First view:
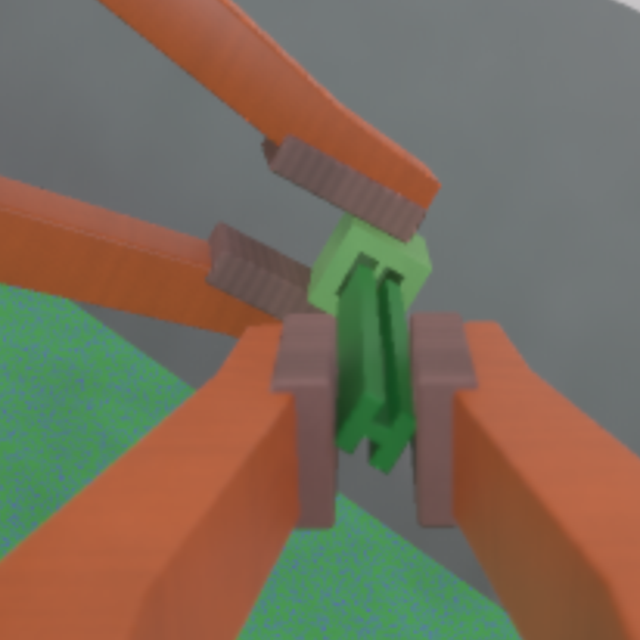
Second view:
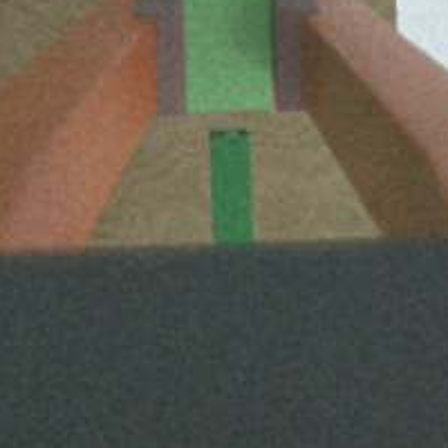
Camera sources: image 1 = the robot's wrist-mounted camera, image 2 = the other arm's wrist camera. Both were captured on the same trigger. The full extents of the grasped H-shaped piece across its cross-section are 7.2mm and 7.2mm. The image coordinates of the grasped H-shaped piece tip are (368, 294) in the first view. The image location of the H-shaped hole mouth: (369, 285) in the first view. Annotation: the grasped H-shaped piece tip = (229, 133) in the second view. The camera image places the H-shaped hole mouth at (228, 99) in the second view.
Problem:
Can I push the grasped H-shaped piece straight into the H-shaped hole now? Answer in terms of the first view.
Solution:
Yes. It's lined up and straight, so slide it straight in.

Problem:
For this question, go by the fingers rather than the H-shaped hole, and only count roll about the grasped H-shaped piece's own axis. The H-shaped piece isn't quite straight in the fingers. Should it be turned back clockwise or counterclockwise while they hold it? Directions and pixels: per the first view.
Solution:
It should be turned back counterclockwise, 31 degrees.

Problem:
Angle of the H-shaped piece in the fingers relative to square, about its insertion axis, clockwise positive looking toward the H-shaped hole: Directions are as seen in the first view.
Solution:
+31°

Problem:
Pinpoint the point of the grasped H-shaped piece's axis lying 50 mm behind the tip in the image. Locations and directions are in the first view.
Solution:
(374, 399)

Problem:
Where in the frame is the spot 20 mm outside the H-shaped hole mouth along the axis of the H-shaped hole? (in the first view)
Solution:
(371, 318)

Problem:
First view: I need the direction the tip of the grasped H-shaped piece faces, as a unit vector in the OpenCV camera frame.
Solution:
[-0.03, -0.29, 0.96]

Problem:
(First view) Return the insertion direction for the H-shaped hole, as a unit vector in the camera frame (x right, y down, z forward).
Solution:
[-0.03, -0.29, 0.96]

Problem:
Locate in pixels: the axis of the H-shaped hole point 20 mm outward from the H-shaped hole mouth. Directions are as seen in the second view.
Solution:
(231, 205)

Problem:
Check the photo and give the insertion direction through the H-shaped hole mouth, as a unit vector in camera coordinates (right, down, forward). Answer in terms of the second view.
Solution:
[-0.02, -0.99, -0.16]

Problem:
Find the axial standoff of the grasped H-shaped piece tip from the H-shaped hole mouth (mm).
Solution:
6 mm

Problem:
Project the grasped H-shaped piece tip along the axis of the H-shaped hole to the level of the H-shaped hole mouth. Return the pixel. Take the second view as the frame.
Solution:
(228, 99)

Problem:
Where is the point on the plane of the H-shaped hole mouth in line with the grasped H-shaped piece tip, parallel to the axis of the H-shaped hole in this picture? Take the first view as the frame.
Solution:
(368, 284)
